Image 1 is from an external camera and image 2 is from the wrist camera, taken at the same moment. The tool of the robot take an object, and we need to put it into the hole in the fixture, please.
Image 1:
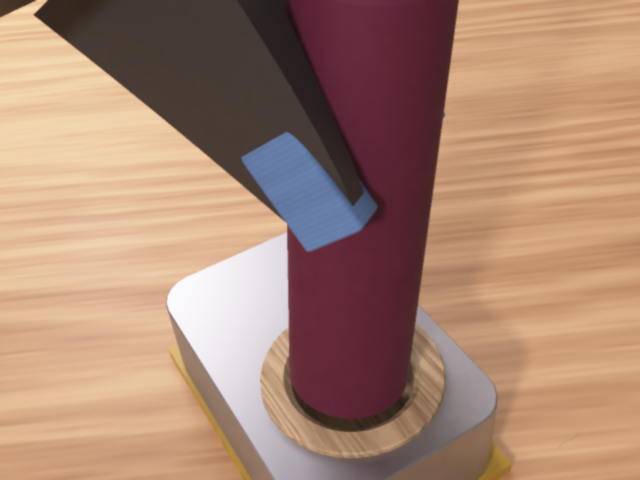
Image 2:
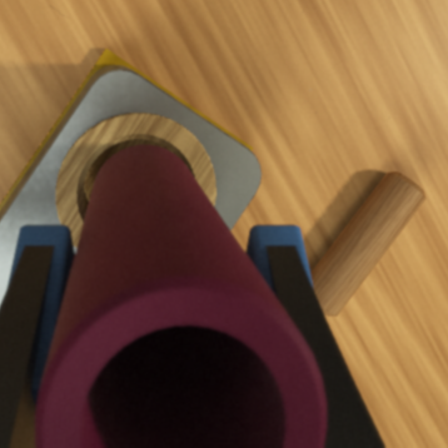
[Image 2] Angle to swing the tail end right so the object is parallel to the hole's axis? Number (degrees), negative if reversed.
3
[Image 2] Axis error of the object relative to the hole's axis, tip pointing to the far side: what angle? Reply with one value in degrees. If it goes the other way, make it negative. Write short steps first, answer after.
If it were straight, the object would be seen about 17° from end-on
It's seen about 13° from end-on
Its tail end leans 17 - 13 = 4° to the near side, so its tip points to the far side
Final answer: 4
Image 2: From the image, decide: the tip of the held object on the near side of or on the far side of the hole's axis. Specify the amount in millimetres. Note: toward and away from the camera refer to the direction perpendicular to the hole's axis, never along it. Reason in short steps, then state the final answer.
Image 2: tip at (144, 196), hole at (137, 193)
Image 1: tip at (348, 369), hole at (351, 372)
Let g be the gap along the axis, d the offset away from image 2's camera, and s the offset to the right in image 2
s ≈ 1.7 mm
In image 2 it looks 1.6 mm out along the axis: 0.29 g + 0.96 d - 0.02 s = 1.6
In image 1 it looks 0.8 mm out along the axis: 0.61 g + 0.09 d - 0.79 s = 0.8
Solving: g = 3.4 mm, d = 0.7 mm
Final answer: 0.7 mm to the far side
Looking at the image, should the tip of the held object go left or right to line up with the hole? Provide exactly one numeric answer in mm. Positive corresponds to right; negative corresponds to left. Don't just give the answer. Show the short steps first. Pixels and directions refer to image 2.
Tip at (144, 196), hole at (137, 193)
Gap along the axis ≈ 3.5 mm
Pushed straight in, it lands at (143, 193)
Its miss has a component of 5.3 px right
Scale that way ≈ 3.18 px/mm
Offset = 5.3 / 3.18 = 1.7 mm
Final answer: -1.7
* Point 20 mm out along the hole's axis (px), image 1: (348, 325)
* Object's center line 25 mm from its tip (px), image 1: (352, 305)
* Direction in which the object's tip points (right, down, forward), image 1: [-0.01, 0.75, 0.66]
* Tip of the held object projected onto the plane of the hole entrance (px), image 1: (349, 377)
